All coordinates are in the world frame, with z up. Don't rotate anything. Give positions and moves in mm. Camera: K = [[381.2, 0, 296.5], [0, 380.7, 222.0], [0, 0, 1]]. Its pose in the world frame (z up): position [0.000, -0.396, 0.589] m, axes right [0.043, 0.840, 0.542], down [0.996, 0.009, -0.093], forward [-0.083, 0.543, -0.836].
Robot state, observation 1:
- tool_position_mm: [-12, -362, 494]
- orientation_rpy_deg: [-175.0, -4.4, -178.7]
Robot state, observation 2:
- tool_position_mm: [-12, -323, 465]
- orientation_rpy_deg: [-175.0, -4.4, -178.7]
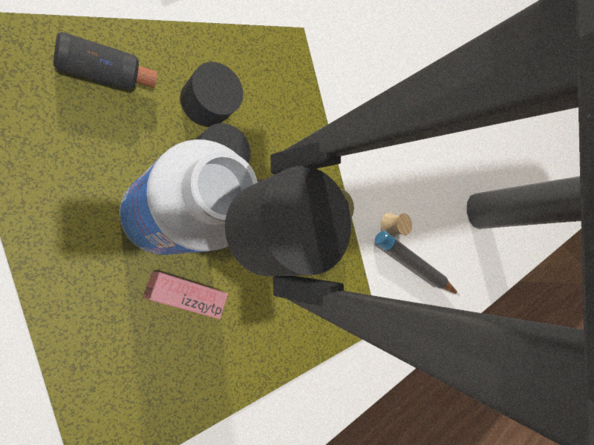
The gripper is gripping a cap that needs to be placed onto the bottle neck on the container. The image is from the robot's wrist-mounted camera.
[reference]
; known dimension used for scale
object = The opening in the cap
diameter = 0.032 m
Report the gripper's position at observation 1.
[-12, -362, 494]
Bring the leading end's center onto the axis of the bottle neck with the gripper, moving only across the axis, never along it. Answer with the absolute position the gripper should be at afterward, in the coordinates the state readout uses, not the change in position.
[-33, -330, 465]
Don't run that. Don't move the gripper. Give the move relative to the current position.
[0, 0, 0]
